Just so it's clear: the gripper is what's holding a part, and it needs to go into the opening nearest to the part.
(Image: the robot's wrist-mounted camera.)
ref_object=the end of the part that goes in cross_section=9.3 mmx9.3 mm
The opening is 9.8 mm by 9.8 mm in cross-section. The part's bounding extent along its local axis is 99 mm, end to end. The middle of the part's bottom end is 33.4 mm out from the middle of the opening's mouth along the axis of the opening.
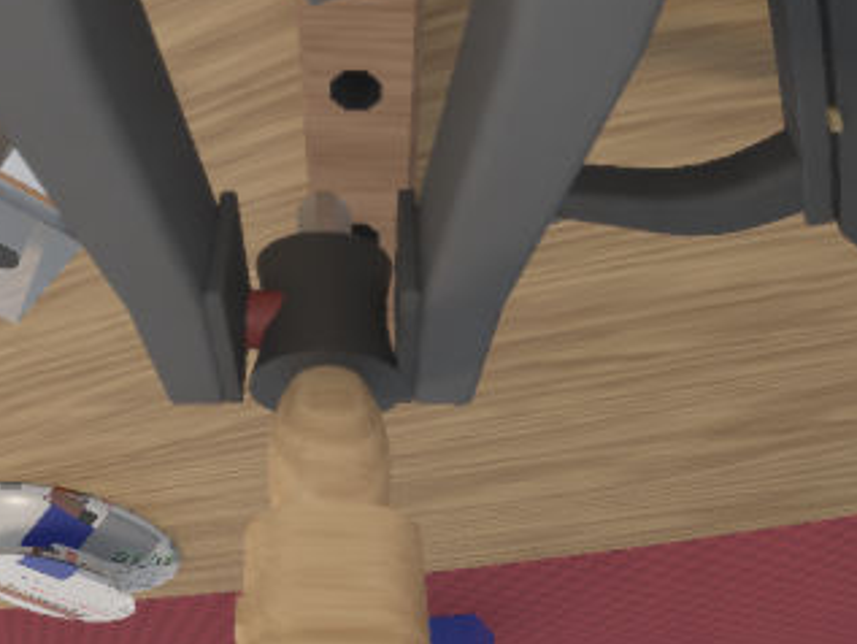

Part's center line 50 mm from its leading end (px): (328, 415)
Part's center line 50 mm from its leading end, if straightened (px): (291, 438)
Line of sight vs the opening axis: 36°
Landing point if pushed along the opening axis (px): (338, 95)
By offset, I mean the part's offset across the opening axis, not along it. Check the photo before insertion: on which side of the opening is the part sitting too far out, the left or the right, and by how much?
The left, 3.5 mm
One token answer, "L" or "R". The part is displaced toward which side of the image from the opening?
L
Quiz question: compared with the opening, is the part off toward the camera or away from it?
Away from it
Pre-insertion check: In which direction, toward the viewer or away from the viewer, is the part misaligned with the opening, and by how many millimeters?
Away from the viewer, 1.8 mm
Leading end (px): (323, 202)
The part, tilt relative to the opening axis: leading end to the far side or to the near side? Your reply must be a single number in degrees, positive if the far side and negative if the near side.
+7
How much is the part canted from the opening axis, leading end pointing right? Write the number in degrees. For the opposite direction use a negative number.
-5
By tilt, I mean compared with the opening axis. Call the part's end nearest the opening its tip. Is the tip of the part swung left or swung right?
It's swung left.
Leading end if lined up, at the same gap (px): (343, 197)
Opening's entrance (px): (355, 90)
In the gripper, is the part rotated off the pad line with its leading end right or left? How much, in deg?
Left, 3°
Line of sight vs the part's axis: 36°
